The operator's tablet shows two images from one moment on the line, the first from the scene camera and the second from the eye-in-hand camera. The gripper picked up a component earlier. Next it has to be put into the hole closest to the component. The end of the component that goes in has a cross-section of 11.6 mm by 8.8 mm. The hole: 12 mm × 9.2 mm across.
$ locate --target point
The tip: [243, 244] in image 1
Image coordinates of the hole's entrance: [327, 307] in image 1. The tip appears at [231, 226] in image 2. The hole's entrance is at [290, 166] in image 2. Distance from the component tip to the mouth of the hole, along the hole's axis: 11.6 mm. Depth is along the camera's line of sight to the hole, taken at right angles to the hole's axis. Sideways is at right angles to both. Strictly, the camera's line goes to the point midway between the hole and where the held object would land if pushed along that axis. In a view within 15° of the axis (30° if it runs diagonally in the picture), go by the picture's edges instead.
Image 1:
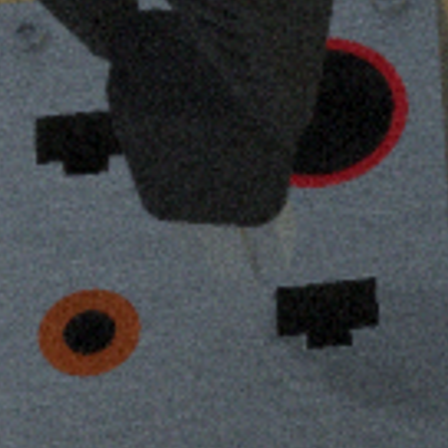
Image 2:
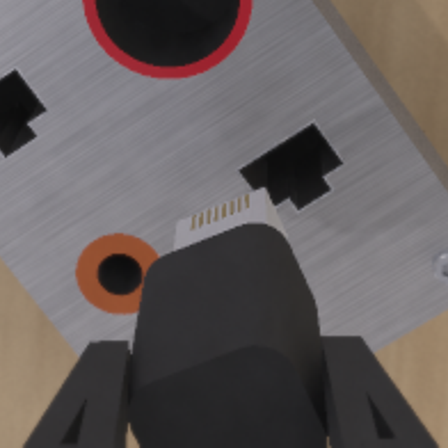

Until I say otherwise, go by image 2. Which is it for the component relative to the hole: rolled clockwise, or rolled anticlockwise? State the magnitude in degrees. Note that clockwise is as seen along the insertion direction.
clockwise, 11 degrees
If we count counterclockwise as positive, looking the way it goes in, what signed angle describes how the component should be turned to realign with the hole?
11°
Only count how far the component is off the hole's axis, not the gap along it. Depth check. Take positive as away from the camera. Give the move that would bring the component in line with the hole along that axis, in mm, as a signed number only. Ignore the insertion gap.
-2.2
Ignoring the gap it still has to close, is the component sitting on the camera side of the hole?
No
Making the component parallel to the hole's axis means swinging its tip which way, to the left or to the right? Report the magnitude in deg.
right, 1 degree
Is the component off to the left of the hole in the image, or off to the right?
It's off to the left.
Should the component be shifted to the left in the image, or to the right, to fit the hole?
It should be shifted to the right.
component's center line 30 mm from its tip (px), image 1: [194, 97]
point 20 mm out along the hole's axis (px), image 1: [296, 215]
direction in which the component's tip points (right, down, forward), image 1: [-0.03, 0.44, 0.90]
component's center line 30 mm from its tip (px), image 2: [228, 384]
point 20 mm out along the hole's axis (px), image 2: [296, 245]
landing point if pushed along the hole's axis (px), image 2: [233, 182]
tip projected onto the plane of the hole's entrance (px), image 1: [262, 297]
